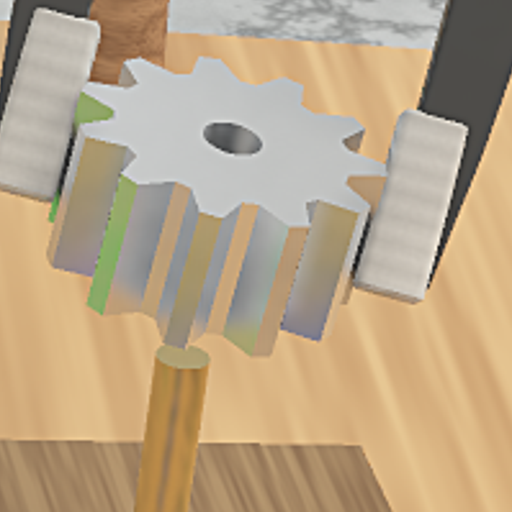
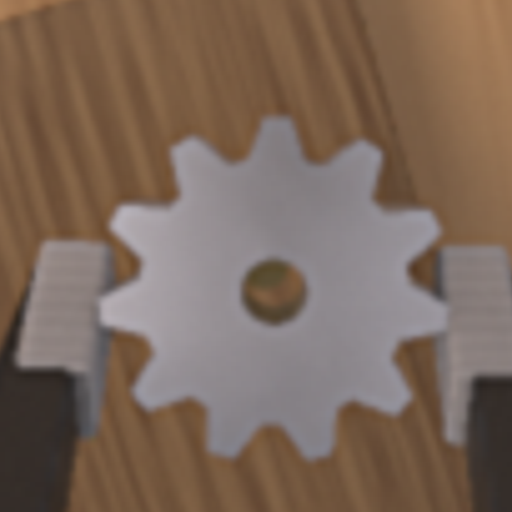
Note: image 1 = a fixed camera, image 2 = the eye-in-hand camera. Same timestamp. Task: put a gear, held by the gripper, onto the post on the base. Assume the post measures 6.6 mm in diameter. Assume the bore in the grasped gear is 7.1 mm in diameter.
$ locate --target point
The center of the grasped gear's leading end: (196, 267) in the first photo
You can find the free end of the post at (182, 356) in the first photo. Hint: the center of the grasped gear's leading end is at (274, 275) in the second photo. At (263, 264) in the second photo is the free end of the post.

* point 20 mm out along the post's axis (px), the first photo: (204, 205)
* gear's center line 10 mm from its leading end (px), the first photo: (216, 196)
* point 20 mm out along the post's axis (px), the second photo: (283, 294)
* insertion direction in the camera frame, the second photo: [-0.09, 0.03, 1.00]
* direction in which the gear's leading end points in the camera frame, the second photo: [0.03, 0.12, 0.99]
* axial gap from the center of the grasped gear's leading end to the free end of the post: 12.2 mm
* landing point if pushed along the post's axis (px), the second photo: (262, 258)
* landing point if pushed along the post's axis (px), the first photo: (183, 359)
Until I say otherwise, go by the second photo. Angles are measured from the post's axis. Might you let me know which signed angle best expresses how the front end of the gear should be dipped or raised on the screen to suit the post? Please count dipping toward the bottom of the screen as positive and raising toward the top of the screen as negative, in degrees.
-5°
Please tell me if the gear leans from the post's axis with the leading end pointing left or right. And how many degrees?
7° right
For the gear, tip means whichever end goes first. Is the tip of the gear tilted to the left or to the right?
The tip is tilted to the right.
